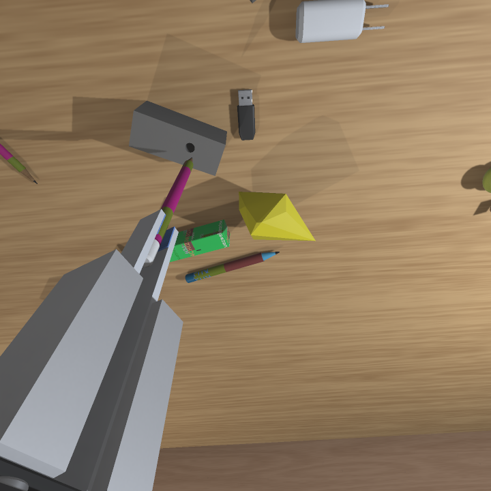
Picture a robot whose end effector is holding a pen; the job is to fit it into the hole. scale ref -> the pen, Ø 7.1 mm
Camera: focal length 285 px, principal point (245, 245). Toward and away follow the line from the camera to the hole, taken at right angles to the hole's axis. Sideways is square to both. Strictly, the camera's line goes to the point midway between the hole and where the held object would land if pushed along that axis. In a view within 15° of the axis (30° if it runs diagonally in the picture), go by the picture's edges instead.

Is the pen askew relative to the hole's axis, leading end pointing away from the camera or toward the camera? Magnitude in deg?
Away, 2°
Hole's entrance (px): (190, 147)
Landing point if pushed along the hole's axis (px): (194, 151)
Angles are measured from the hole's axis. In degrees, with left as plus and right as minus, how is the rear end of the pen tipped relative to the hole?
+2°
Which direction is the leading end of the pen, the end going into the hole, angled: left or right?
right
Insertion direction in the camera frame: [-0.02, -0.60, 0.80]
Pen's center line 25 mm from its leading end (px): (186, 168)
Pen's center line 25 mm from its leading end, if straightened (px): (187, 169)
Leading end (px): (191, 157)
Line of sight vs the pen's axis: 20°
